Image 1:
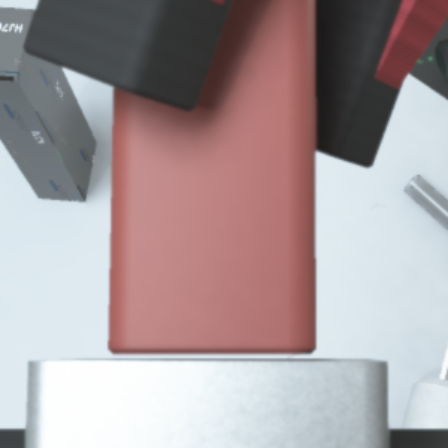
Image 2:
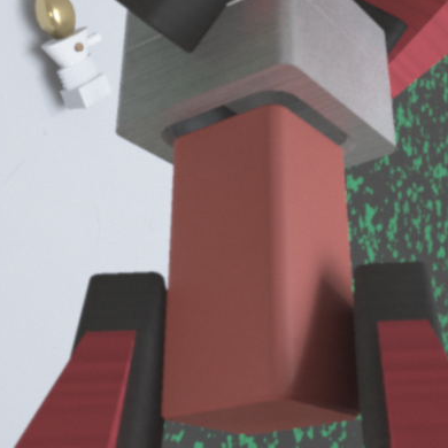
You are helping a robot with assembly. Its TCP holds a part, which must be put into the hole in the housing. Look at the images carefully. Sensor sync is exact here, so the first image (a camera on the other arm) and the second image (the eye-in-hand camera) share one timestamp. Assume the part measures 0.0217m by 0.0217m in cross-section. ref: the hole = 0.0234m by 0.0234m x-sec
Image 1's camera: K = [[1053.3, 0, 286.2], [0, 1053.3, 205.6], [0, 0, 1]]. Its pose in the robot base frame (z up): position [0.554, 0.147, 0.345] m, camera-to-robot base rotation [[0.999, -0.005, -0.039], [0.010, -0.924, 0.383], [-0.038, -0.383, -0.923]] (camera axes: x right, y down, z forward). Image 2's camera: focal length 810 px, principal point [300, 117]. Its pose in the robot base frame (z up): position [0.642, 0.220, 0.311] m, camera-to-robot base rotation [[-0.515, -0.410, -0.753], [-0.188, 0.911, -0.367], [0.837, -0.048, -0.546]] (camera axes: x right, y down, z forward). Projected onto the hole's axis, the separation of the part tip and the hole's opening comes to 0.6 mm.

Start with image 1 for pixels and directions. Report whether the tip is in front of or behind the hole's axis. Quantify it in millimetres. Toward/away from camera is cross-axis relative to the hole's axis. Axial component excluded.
Behind, 0.1 mm

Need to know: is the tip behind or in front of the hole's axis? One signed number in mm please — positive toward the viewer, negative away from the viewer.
-0.1

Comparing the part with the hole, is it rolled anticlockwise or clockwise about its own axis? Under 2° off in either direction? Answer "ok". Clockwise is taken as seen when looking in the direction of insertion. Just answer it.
ok

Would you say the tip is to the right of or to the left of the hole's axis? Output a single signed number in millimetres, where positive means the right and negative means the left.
-0.1

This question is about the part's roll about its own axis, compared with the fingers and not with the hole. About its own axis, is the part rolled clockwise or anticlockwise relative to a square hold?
Anticlockwise

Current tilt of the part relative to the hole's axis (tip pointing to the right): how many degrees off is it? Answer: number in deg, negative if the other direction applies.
0
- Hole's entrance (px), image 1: [218, 359]
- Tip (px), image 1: [217, 353]
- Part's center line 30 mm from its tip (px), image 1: [219, 89]
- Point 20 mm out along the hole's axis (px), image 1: [219, 181]
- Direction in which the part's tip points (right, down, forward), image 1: [0.00, 0.99, -0.13]
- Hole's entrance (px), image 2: [259, 141]
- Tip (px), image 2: [259, 144]
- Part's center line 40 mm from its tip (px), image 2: [263, 394]
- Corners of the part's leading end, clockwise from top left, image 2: [171, 139], [275, 100], [344, 150], [246, 182]
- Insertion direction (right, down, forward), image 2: [-0.03, -0.87, 0.49]
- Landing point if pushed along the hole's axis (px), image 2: [259, 141]
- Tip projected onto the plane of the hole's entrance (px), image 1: [217, 359]
